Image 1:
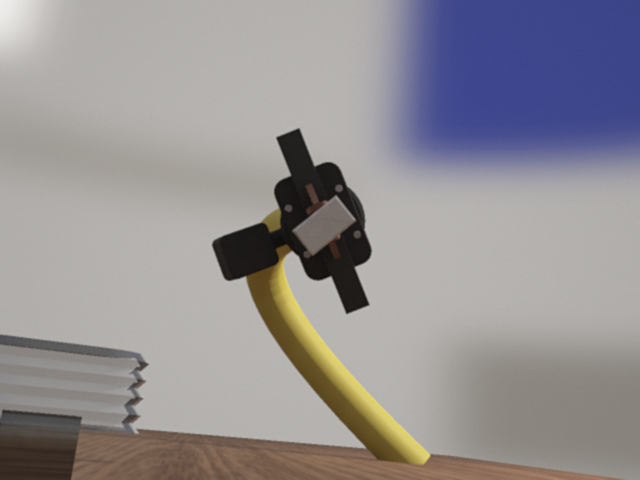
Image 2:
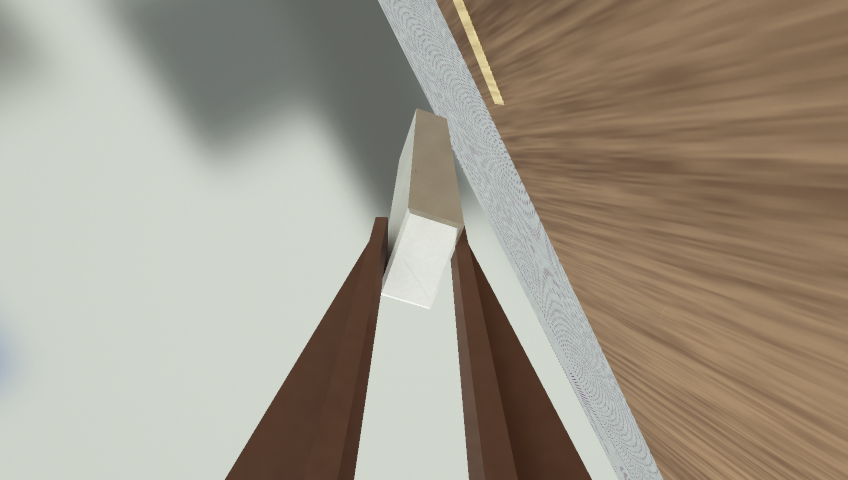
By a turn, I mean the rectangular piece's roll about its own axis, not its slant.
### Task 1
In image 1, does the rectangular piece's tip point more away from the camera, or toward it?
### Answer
Toward
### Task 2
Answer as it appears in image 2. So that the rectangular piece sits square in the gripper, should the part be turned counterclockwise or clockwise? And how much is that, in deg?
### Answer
Counterclockwise, 17.2 degrees
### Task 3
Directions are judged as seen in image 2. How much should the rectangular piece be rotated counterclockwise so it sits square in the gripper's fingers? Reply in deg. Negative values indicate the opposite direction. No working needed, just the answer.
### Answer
17.2
